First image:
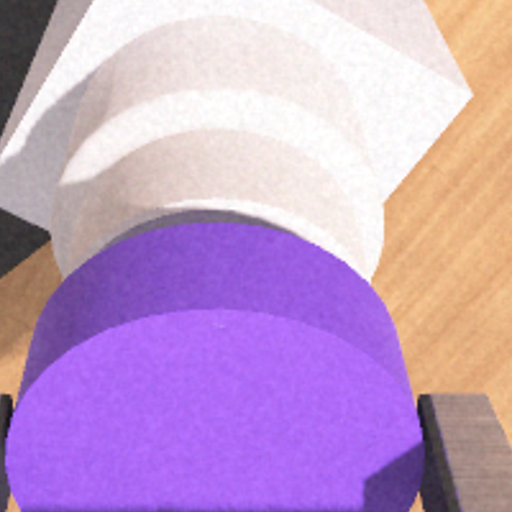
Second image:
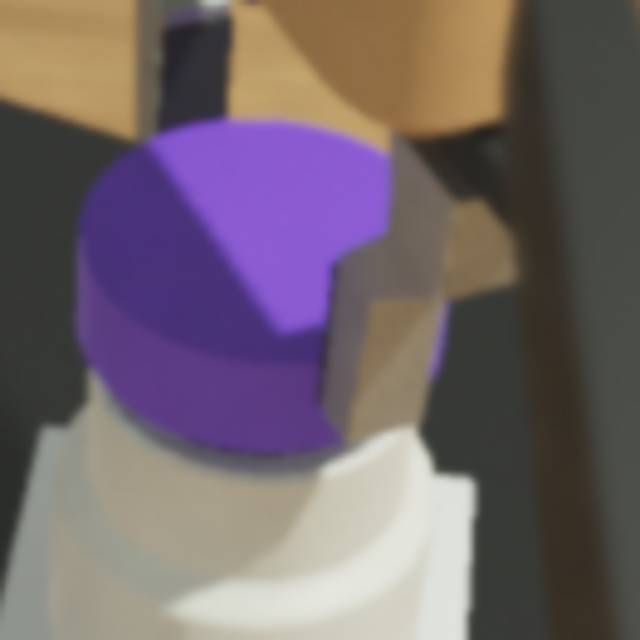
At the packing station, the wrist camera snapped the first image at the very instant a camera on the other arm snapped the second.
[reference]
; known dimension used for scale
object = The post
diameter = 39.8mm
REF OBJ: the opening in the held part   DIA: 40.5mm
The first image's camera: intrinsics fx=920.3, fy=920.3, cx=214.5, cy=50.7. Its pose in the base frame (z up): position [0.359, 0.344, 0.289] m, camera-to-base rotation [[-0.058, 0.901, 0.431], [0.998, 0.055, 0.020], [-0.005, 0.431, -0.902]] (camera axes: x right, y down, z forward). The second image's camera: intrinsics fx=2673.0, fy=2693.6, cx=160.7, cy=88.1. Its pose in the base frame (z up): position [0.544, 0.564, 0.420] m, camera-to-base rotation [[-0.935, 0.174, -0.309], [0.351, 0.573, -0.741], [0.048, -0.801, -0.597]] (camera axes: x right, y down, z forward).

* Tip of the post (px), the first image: (216, 337)
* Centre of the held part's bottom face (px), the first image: (215, 371)
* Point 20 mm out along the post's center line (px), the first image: (215, 474)
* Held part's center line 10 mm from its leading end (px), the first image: (215, 441)
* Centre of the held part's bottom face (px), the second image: (259, 324)
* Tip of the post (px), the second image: (256, 360)
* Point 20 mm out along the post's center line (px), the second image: (268, 231)
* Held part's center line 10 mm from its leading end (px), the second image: (264, 259)
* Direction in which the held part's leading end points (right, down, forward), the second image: [-0.04, 0.80, 0.60]
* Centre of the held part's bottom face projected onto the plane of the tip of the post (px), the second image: (255, 359)
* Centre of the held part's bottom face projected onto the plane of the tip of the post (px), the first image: (215, 337)
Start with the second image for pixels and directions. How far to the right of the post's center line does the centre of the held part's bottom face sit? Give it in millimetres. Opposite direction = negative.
-0.1
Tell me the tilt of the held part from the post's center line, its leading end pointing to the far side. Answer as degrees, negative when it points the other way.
0
